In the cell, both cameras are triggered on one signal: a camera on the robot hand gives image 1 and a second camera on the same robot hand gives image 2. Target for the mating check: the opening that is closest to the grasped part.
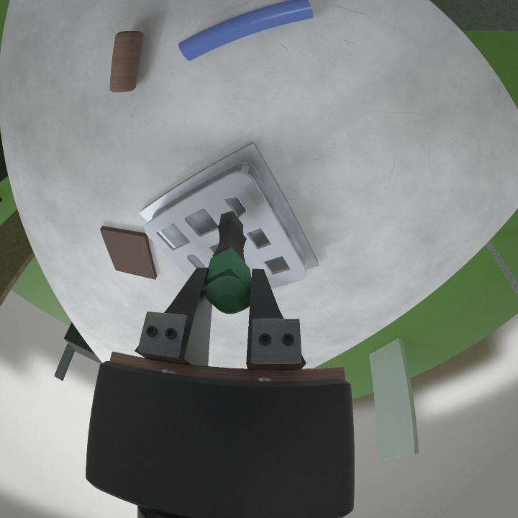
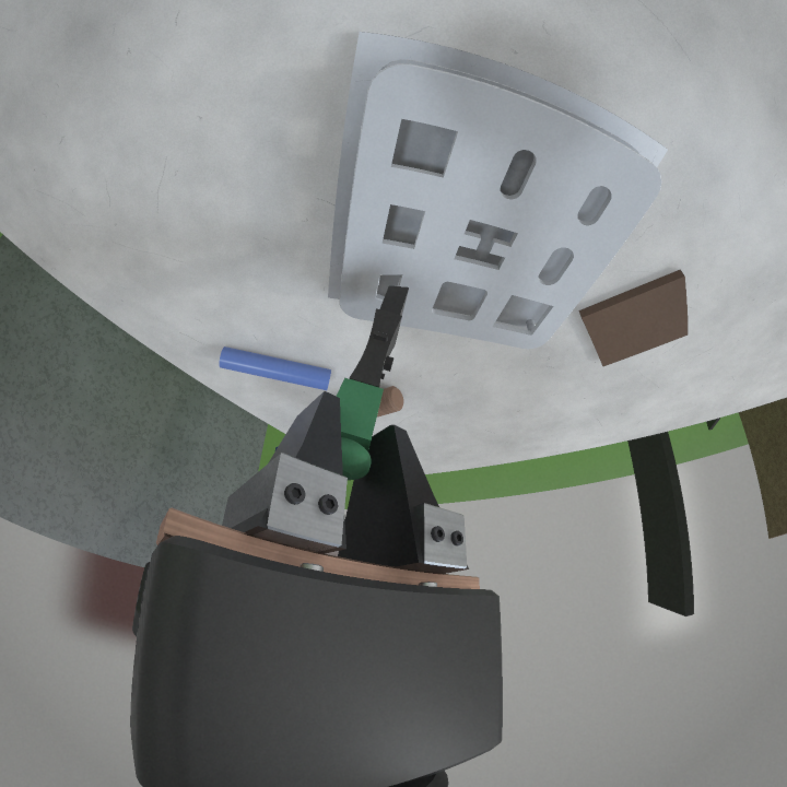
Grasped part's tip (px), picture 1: [233, 220]
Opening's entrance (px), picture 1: [236, 206]
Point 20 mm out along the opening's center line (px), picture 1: [231, 222]
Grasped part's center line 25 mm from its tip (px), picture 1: [232, 238]
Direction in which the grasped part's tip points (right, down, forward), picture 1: [-0.07, -0.61, 0.79]
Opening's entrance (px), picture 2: [387, 288]
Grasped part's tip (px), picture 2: [396, 298]
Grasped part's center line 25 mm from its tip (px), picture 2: [381, 341]
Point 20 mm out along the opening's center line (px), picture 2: [384, 320]
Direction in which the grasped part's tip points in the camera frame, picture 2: [0.24, -0.84, 0.49]
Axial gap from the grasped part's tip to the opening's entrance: 10.0 mm
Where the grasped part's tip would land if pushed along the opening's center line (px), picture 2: [397, 283]
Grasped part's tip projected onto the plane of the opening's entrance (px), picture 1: [235, 212]
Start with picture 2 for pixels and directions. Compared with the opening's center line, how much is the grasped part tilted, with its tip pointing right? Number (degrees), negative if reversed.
+11
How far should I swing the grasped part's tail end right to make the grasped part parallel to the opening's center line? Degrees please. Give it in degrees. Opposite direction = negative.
+11
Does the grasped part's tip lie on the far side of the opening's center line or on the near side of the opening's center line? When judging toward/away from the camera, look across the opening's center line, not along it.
Near side
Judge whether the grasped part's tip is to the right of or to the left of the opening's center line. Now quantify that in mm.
4.2 mm right
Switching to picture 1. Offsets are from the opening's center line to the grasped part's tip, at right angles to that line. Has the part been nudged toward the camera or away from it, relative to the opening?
Away from it
